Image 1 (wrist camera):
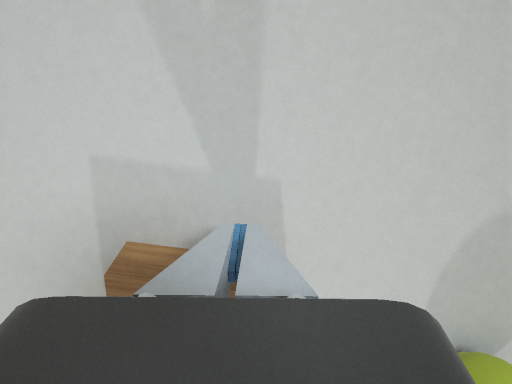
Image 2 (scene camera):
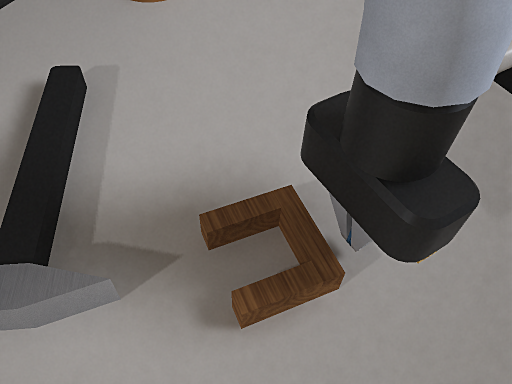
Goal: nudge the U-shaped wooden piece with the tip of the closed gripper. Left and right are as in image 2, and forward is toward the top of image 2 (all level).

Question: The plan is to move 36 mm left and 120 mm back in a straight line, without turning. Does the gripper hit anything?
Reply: Yes
